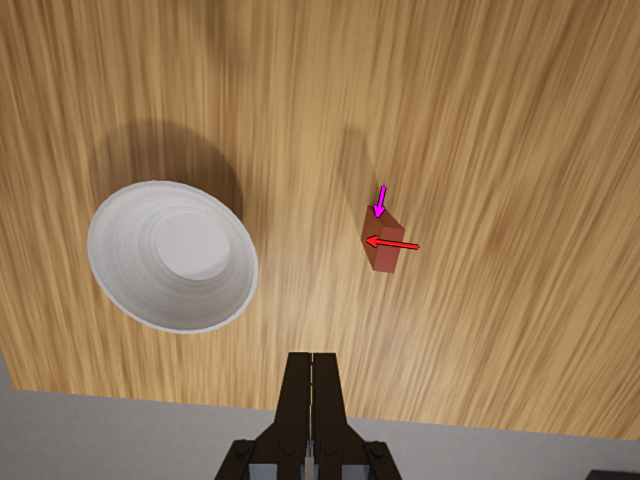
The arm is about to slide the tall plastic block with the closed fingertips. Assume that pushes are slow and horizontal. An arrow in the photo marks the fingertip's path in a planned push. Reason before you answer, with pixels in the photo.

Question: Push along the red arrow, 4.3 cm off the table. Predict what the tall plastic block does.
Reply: Center of mass: (379, 235)
Path: (417, 247) to (368, 240)
The push is 4.3 cm up, and the edge of the base is 0.8 cm past the center of mass.
Tipping takes table friction over about 0.2, and most tables have more.
Answer: It starts to tip over.
